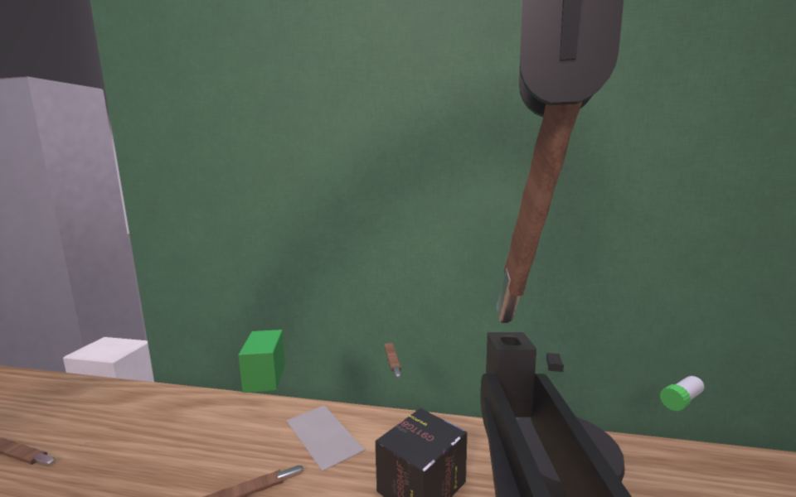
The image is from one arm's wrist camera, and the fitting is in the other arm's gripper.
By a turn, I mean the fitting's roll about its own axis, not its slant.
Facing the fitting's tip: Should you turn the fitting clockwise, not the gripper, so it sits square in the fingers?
no
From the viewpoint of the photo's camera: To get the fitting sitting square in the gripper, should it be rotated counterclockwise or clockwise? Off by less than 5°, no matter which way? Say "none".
clockwise
